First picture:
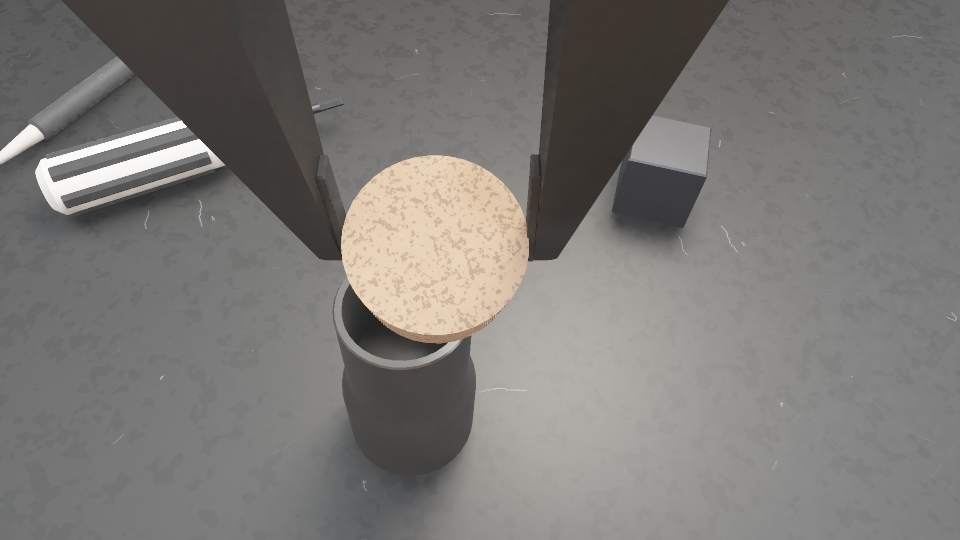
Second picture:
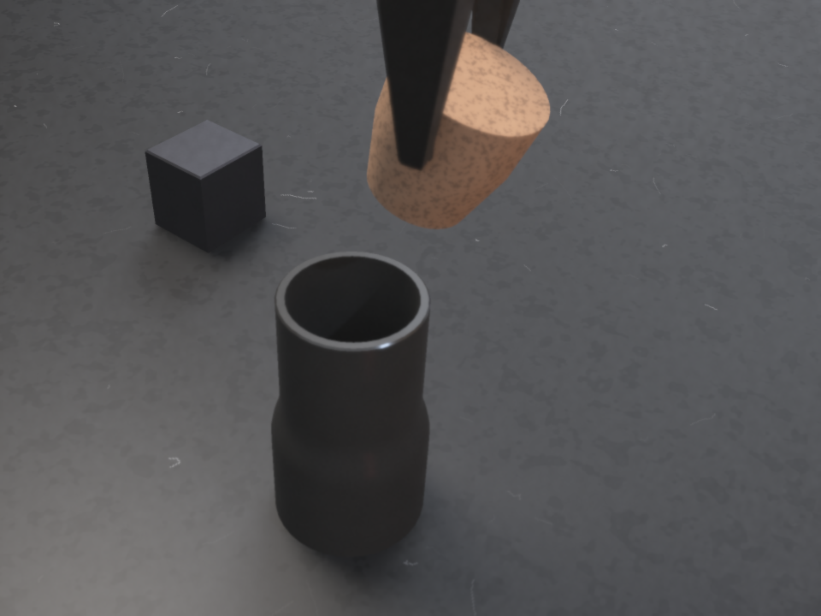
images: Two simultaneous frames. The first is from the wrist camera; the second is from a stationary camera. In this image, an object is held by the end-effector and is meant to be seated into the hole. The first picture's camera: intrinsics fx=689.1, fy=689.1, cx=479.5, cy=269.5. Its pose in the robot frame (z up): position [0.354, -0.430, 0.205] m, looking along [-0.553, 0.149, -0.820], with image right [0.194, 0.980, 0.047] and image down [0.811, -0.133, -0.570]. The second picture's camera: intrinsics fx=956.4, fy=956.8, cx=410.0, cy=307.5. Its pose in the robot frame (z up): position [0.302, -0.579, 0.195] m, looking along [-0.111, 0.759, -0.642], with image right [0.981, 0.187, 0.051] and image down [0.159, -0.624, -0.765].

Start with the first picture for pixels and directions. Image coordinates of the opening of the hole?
[403, 305]
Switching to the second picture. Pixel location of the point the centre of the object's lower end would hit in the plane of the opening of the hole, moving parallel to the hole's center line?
[411, 287]
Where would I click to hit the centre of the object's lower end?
[417, 189]
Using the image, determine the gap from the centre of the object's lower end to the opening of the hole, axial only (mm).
25 mm
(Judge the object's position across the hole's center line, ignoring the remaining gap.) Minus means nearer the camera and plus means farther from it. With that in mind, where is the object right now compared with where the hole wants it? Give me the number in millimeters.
+4 mm
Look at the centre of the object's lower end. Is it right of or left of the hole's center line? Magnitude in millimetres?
Right, 12 mm
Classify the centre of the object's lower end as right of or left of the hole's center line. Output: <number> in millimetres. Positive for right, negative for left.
12
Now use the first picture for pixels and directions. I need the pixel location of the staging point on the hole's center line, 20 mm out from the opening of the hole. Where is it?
[399, 256]
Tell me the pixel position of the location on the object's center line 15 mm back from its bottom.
[436, 263]
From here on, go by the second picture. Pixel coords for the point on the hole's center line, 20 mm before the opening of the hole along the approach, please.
[354, 219]
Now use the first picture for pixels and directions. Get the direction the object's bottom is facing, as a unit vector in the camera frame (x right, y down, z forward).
[-0.05, 0.26, 0.97]
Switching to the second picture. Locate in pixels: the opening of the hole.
[352, 297]
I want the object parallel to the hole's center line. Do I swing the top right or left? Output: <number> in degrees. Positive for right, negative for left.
-18.7
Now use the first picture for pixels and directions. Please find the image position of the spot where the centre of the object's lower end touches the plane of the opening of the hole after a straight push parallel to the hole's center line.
[437, 343]
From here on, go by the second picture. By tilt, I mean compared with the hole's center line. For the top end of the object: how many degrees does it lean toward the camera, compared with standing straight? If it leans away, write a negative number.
+7.1°
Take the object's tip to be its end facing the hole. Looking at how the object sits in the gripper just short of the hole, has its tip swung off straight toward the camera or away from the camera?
Its tip has swung 7.1° away from the camera.
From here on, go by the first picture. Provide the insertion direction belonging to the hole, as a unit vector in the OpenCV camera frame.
[-0.05, 0.57, 0.82]
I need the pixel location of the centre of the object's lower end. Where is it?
[436, 283]
